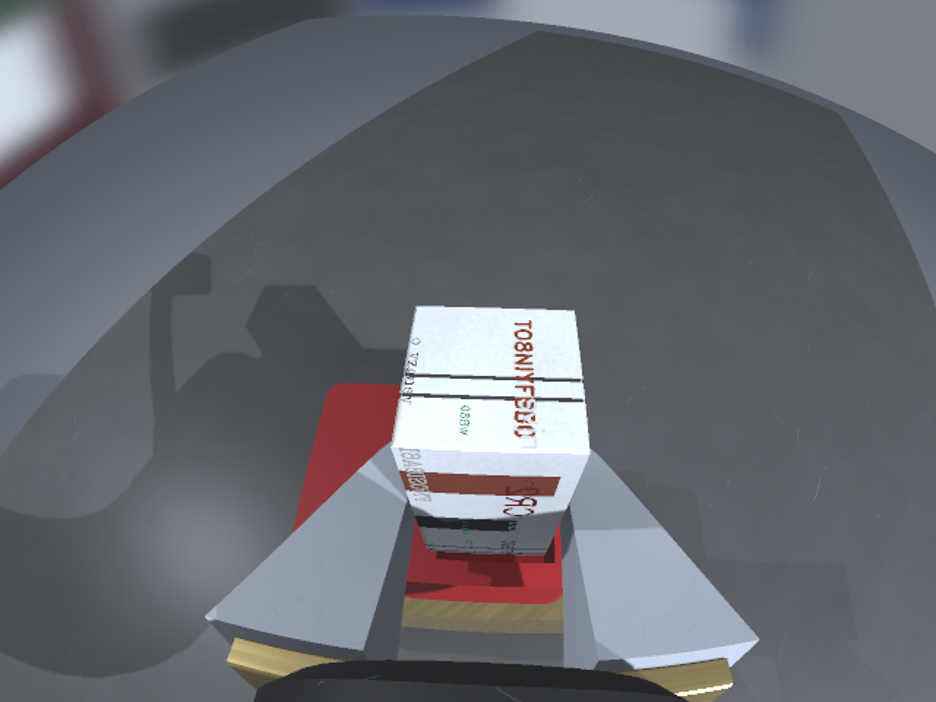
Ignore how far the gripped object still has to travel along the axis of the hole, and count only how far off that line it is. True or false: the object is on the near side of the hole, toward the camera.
True

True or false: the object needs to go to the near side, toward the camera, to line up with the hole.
False

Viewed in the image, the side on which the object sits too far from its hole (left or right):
Left
